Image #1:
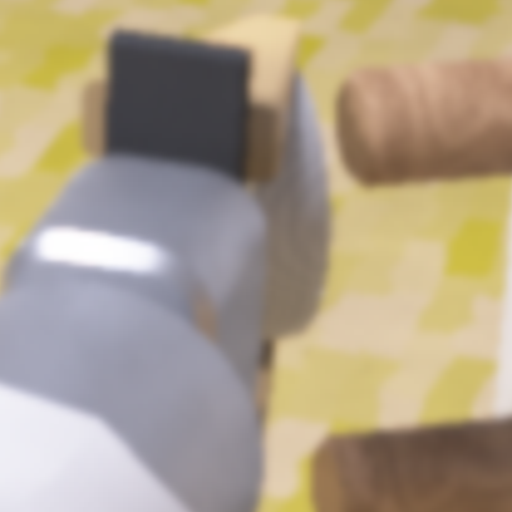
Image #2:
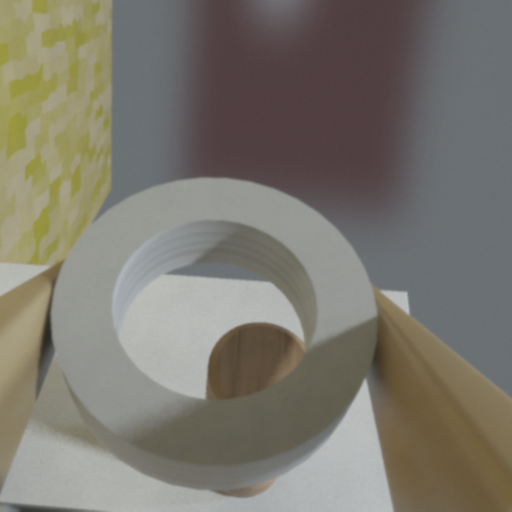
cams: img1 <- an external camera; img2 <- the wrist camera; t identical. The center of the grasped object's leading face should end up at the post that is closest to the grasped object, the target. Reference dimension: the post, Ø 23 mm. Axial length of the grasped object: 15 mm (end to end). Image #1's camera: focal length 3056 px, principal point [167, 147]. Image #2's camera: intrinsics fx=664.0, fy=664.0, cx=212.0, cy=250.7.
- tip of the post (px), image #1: [351, 129]
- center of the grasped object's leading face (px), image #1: [281, 191]
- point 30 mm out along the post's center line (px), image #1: [200, 140]
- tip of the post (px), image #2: [263, 366]
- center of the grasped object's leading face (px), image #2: [212, 340]
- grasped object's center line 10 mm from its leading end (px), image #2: [214, 314]
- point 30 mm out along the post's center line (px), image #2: [280, 293]
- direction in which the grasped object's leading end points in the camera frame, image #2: [-0.04, 0.56, 0.83]
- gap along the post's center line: 14 mm
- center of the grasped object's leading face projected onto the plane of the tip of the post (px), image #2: [209, 370]
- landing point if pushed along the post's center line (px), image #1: [351, 186]
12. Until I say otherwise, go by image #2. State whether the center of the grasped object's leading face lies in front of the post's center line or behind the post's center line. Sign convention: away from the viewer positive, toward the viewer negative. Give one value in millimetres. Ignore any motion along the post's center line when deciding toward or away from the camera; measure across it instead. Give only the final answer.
-3
